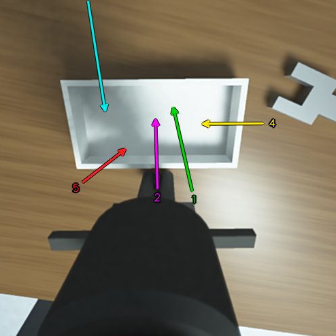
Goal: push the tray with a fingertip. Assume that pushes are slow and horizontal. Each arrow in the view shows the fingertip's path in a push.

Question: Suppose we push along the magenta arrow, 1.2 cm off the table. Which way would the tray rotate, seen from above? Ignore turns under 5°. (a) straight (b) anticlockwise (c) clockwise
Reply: a

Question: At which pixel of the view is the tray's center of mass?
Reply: (156, 123)

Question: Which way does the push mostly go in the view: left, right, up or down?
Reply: up

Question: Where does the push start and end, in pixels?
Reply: From (157, 188) to (155, 119)
